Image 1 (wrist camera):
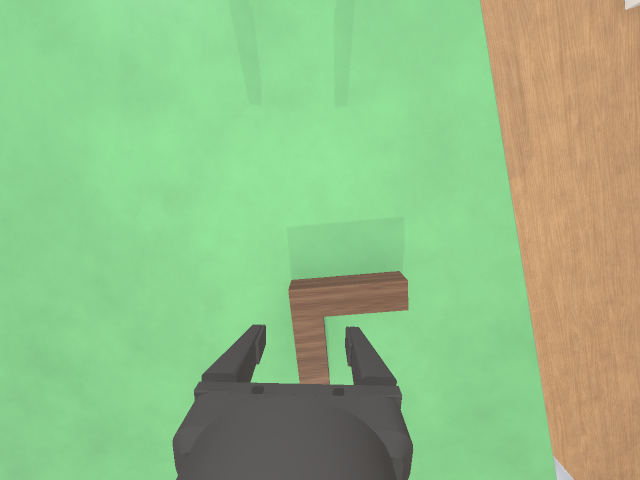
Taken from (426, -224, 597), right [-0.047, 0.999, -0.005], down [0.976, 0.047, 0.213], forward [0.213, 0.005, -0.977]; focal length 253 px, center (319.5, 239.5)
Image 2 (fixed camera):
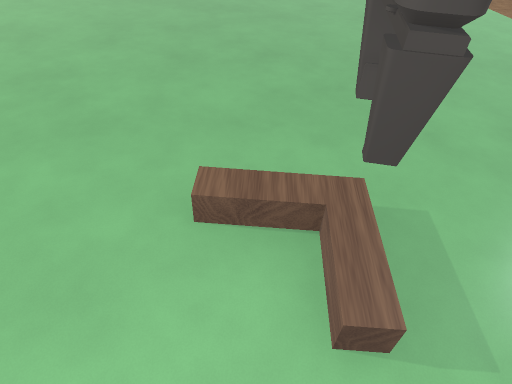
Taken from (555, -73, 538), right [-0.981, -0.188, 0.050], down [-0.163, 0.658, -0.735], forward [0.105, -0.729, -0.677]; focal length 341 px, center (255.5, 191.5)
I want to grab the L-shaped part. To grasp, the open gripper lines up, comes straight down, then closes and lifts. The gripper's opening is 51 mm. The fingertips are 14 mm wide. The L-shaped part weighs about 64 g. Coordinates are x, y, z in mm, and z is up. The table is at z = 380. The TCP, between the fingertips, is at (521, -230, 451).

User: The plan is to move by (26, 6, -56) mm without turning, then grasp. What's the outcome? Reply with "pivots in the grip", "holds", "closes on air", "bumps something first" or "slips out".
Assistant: holds
